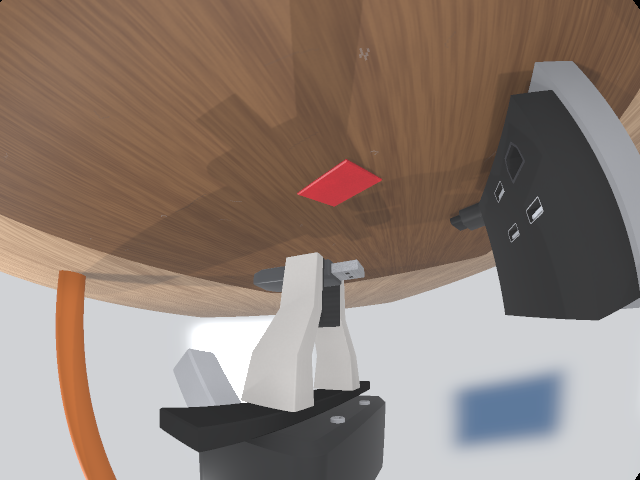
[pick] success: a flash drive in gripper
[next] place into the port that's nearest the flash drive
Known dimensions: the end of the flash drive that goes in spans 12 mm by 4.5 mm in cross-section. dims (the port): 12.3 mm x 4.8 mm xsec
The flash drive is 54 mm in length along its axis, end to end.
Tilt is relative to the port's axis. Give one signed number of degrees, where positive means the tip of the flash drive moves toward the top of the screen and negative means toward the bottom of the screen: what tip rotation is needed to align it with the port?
3

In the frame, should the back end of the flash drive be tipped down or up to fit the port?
down

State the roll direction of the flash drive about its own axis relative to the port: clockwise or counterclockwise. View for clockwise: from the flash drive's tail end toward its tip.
Counterclockwise

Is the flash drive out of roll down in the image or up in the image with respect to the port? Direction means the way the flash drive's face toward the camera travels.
Up

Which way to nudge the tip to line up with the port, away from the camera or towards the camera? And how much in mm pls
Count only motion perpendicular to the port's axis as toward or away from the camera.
1.3 mm away

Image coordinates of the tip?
(361, 268)

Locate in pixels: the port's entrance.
(513, 233)

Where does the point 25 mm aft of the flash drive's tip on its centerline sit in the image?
(310, 276)

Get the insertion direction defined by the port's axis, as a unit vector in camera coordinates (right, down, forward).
[0.90, -0.23, -0.38]

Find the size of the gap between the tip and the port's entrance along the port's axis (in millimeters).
70.5

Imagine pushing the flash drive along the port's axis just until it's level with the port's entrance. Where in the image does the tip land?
(514, 232)
